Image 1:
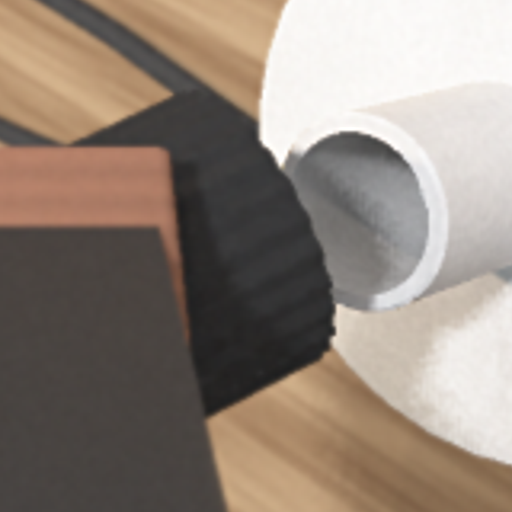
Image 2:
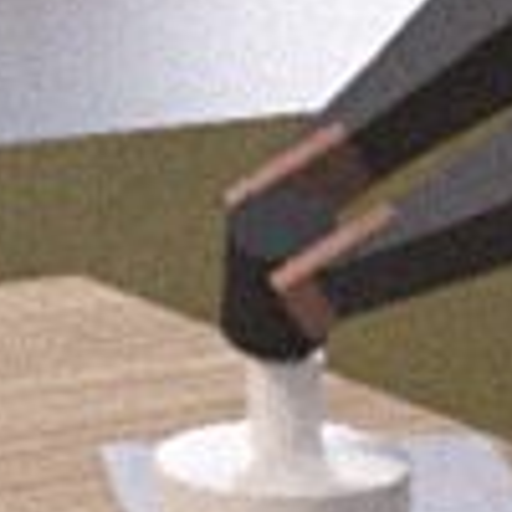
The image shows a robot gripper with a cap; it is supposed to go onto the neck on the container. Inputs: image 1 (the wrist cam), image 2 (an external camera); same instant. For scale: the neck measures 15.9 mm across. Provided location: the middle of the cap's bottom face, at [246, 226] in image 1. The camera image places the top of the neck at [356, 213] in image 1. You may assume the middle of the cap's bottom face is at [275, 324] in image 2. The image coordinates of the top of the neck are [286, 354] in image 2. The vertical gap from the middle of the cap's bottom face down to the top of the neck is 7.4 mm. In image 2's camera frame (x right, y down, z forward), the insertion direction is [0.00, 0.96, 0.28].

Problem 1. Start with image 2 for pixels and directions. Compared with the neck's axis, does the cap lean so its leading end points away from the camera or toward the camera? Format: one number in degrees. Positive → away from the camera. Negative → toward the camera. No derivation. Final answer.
29
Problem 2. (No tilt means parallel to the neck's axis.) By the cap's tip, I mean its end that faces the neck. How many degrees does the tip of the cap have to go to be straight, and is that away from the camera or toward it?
29°, toward the camera
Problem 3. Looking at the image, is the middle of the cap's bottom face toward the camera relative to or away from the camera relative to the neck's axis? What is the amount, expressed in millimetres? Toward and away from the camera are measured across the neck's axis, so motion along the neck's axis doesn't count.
Toward, 4.2 mm
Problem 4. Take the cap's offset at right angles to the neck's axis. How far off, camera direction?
4.2 mm too close to the camera.
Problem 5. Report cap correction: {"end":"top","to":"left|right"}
{"end":"top","to":"left"}
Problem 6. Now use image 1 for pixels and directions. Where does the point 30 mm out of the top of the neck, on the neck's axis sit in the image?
[90, 294]
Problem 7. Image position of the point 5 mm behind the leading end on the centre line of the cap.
[191, 253]
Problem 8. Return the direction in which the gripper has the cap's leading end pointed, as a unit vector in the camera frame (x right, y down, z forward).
[0.88, -0.41, 0.23]
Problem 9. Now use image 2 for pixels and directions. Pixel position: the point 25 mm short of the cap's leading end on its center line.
[281, 236]
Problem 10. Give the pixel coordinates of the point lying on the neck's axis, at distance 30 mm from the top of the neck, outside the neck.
[290, 216]
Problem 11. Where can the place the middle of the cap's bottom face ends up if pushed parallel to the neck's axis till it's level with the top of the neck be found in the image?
[274, 358]
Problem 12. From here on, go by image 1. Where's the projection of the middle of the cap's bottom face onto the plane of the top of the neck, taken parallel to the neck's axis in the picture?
[304, 209]
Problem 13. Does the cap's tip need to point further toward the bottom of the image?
Yes
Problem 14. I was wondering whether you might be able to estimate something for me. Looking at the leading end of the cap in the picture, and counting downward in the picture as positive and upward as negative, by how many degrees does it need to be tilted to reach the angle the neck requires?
+9°
